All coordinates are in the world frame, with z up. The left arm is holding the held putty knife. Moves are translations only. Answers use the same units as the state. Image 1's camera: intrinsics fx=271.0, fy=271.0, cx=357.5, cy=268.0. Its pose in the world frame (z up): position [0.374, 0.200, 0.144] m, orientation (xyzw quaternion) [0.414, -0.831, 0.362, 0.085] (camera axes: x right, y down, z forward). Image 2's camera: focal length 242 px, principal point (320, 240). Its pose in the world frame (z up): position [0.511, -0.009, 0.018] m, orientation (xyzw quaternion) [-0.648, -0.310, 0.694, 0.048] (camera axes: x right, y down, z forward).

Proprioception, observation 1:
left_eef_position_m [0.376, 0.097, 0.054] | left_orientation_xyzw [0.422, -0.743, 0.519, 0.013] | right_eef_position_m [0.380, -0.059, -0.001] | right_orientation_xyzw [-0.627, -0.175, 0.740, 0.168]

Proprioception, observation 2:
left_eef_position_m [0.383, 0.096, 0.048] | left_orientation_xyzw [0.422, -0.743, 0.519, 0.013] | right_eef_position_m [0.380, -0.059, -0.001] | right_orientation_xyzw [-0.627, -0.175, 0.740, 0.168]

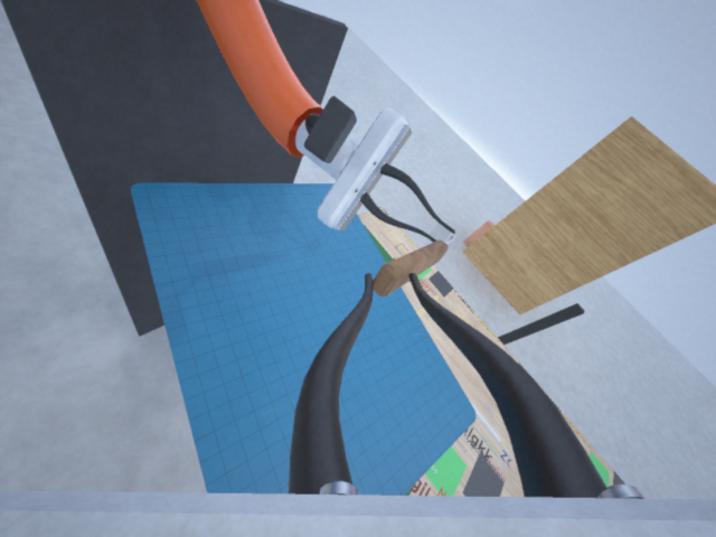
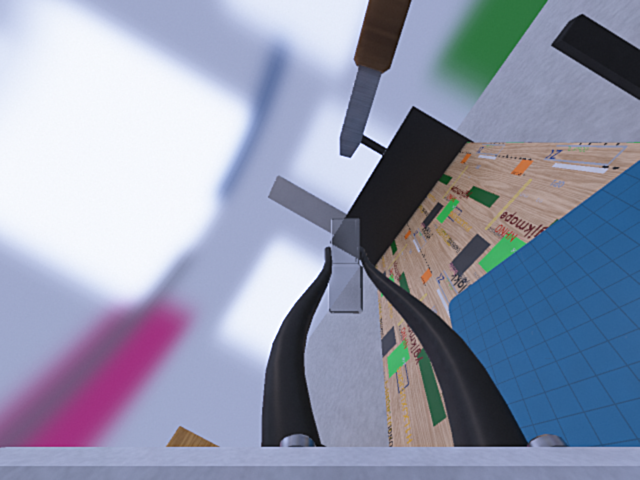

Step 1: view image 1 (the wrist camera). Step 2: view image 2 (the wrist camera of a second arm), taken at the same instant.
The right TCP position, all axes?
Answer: [0.380, -0.059, -0.001]
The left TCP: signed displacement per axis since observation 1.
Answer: [0.007, -0.001, -0.006]
